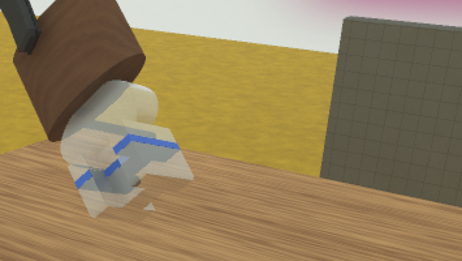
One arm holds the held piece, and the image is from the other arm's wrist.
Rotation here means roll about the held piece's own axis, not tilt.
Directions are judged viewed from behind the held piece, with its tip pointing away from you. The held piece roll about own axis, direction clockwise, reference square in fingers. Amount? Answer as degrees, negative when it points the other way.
-22
